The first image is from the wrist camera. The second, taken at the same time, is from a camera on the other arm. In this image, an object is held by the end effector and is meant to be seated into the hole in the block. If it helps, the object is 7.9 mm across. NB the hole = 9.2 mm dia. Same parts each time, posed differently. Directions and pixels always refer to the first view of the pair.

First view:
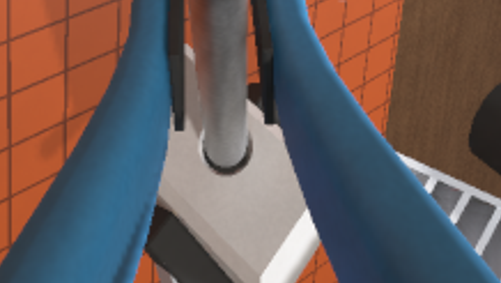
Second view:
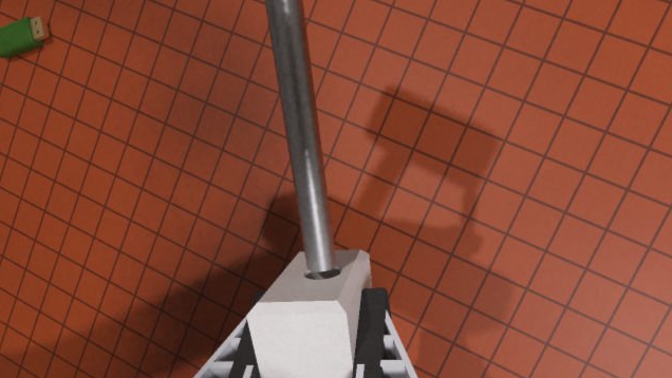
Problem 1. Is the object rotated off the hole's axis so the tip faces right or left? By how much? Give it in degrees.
0°
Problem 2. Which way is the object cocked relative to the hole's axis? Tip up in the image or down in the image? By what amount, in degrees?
0°
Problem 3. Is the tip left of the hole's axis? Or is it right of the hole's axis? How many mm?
0.0 mm

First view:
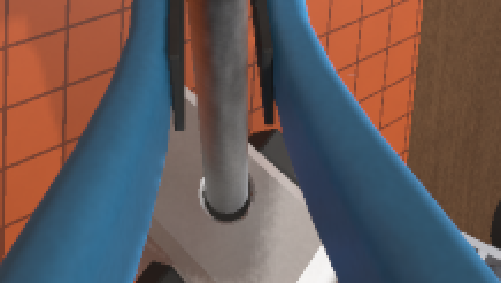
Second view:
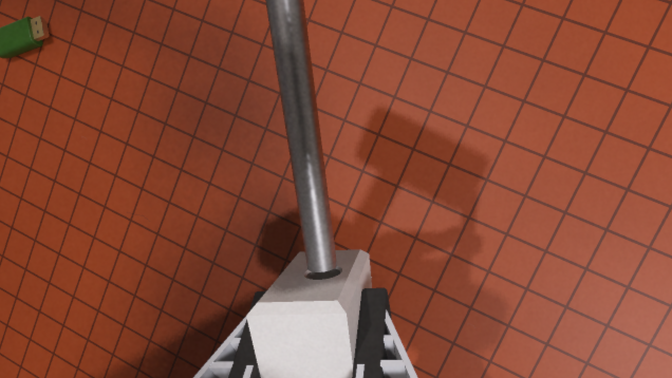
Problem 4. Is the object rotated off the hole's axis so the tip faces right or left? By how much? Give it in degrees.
0°
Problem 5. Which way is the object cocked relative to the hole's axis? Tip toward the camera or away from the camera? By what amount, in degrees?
0°
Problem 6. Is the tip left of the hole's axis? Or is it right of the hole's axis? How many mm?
0.0 mm

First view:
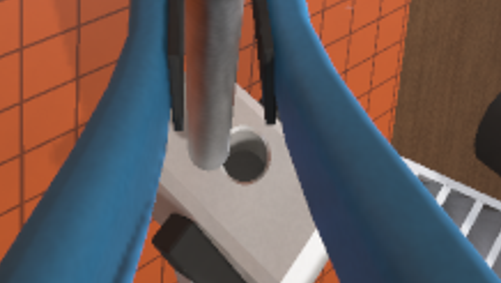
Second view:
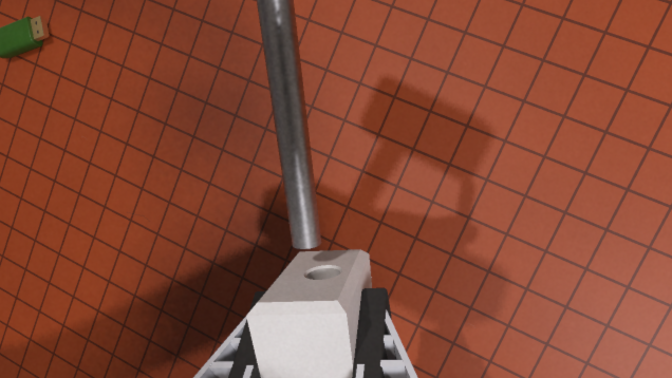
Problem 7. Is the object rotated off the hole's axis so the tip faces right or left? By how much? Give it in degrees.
Left, 3°
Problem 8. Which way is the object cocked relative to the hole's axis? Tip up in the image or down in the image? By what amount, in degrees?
0°
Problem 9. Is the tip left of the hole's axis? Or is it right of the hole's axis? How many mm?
Left, 6.8 mm
